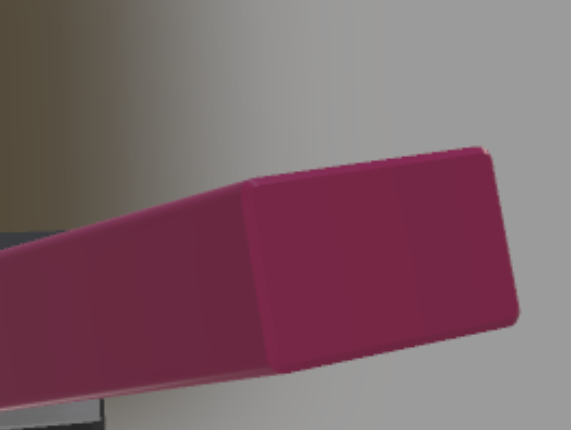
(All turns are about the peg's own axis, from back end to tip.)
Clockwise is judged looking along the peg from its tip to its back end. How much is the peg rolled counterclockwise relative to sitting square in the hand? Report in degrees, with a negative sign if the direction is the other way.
6
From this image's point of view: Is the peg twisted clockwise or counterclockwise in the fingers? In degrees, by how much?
6 degrees counterclockwise
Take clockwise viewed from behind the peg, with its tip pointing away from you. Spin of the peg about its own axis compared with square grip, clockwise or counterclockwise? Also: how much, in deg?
6 degrees clockwise
